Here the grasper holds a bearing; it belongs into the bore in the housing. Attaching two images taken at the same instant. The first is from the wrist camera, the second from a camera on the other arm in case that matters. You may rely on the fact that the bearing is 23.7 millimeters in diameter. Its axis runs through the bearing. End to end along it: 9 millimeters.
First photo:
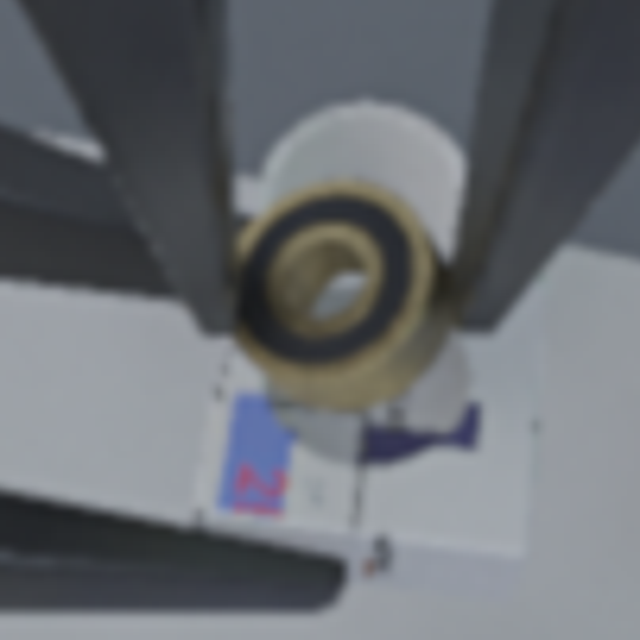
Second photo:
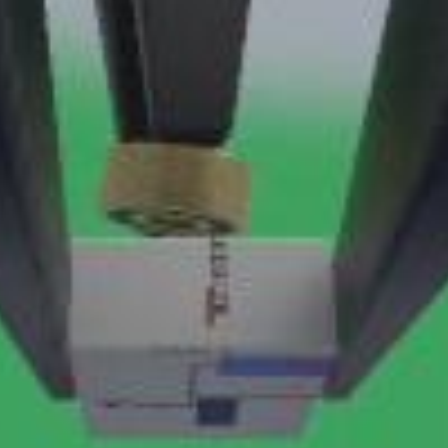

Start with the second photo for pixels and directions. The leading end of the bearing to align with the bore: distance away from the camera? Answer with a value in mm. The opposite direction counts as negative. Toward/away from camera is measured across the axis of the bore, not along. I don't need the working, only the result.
2.3
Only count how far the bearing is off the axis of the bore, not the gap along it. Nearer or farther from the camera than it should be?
nearer
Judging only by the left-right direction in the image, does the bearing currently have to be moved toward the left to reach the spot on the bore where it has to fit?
No
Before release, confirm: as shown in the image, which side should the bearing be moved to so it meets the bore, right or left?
Right
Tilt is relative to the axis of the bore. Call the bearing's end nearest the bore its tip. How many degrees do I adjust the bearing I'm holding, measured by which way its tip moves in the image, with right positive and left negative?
8°
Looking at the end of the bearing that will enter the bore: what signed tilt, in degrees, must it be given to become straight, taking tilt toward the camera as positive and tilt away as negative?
21°
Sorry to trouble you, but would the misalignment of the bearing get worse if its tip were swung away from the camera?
Yes
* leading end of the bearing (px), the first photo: [352, 311]
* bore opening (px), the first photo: [365, 372]
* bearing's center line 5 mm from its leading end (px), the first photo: [337, 294]
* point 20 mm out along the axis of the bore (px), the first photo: [375, 288]
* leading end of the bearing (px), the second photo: [171, 222]
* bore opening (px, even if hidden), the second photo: [183, 292]
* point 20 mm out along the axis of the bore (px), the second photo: [182, 180]
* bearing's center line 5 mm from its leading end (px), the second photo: [175, 190]
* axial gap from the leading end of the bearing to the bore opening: 11.0 mm
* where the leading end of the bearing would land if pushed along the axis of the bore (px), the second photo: [171, 285]
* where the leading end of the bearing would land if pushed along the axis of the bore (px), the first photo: [348, 356]
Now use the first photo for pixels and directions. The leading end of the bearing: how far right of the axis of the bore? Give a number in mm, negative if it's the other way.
-2.2
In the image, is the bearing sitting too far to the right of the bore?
No
